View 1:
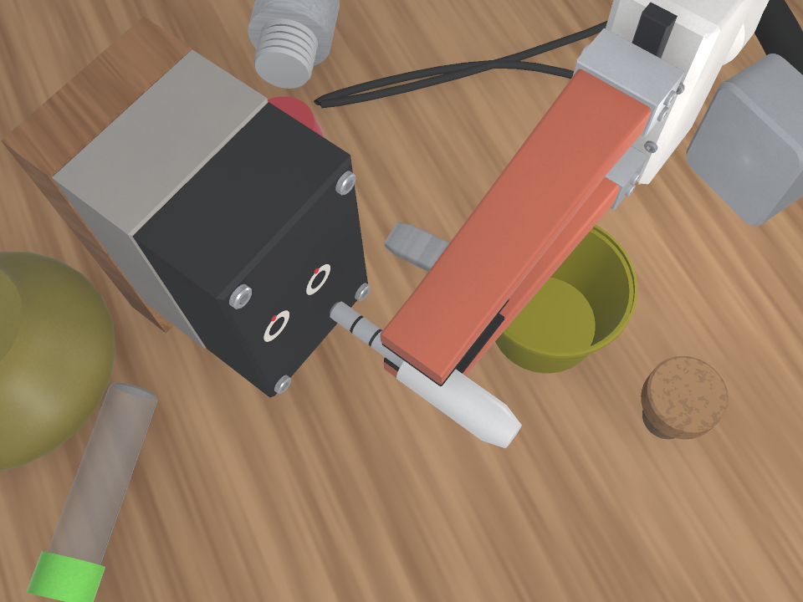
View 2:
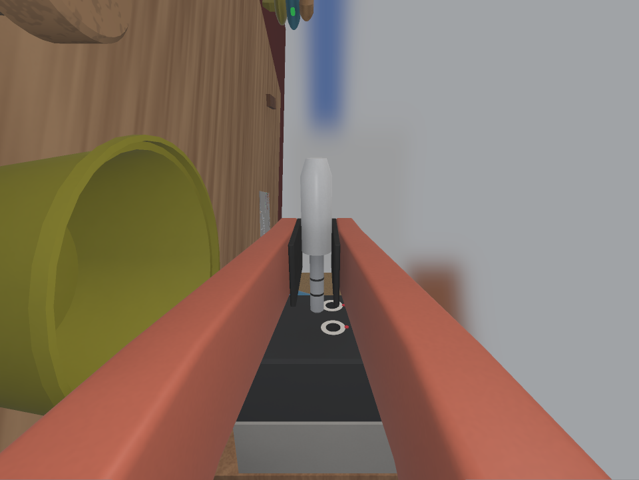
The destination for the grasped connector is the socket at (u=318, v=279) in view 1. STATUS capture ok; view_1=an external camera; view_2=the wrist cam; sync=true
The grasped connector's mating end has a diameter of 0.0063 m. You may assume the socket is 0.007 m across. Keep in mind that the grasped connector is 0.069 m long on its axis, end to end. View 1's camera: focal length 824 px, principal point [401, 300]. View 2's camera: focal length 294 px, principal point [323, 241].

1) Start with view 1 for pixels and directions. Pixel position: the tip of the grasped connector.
[334, 308]
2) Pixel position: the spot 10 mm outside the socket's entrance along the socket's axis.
[343, 297]
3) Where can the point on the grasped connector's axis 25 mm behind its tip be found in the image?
[396, 352]
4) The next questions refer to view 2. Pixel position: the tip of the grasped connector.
[317, 310]
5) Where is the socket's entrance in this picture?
[333, 327]
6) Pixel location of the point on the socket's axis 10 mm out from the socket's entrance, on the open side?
[333, 308]
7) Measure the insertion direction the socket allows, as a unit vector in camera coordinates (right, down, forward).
[0.00, 0.95, 0.31]
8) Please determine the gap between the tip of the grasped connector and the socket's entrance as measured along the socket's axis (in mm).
7.5 mm
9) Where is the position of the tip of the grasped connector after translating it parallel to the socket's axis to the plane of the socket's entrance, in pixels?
[317, 324]
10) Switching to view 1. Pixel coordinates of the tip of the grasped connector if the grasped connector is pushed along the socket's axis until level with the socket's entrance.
[316, 295]
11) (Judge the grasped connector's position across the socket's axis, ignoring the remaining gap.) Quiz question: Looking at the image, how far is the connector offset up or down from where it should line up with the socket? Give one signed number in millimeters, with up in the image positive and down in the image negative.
-4.4 mm
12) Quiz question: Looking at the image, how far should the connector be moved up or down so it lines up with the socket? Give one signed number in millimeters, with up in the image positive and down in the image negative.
+4.4 mm
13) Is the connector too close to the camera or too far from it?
Too far
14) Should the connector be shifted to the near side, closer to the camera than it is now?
Yes
